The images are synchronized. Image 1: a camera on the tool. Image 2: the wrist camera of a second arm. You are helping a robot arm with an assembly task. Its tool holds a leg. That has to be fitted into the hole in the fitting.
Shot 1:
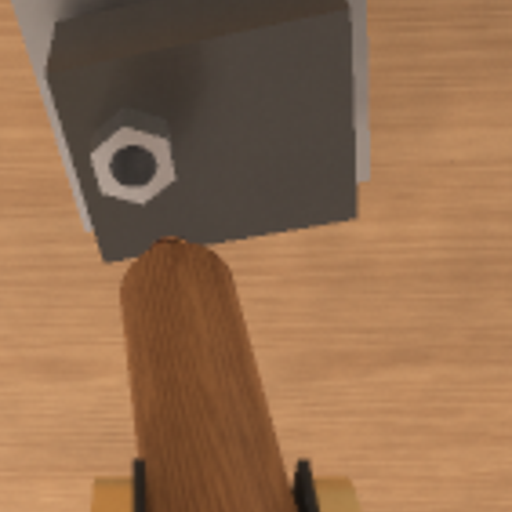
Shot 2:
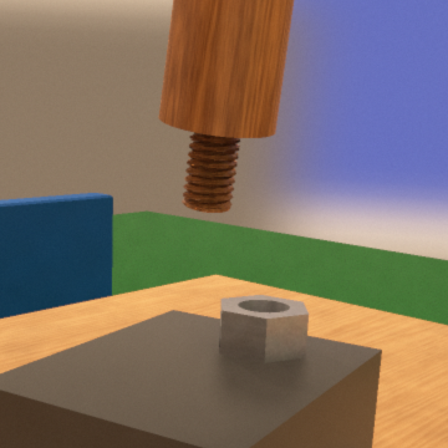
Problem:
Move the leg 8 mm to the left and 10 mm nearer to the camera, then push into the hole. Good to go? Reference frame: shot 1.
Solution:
Not yet. Tilt the leg's rear end 3 degrees to the left and 10 degrees further from the camera, pivoting on its leading end. Then make that move, and push it straight in.
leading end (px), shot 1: [170, 256]
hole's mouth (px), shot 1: [133, 166]
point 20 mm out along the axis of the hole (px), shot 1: [132, 218]
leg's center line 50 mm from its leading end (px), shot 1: [197, 400]
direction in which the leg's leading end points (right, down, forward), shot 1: [-0.06, -0.56, 0.83]
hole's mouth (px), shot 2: [263, 306]
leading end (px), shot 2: [206, 205]
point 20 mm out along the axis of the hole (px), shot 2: [269, 206]
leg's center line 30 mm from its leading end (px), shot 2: [227, 47]
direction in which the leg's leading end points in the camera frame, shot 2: [-0.12, 0.91, 0.41]
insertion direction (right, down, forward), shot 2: [-0.03, 0.97, 0.26]
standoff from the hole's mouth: 20 mm
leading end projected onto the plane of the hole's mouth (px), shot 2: [202, 302]
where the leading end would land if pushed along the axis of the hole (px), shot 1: [167, 204]
